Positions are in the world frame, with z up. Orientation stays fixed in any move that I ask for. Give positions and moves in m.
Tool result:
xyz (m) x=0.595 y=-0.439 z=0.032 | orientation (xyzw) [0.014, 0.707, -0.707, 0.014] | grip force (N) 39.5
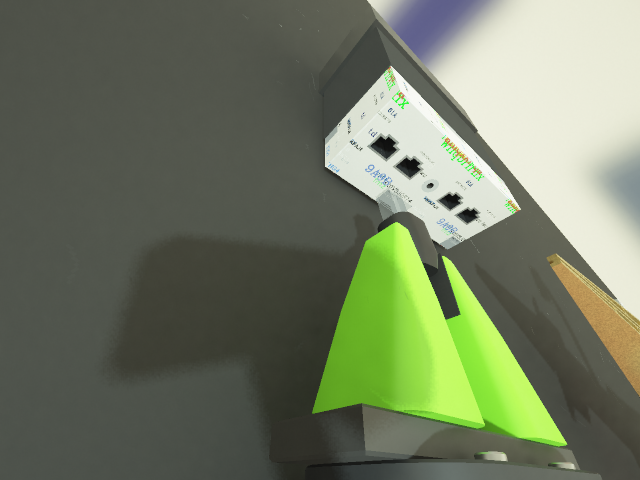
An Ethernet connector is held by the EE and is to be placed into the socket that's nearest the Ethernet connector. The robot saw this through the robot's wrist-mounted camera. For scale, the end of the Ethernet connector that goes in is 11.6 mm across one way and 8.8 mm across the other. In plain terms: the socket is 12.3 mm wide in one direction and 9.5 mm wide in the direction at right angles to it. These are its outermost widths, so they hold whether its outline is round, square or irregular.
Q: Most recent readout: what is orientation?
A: [0.014, 0.707, -0.707, 0.014]
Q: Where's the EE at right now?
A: x=0.595 y=-0.439 z=0.032
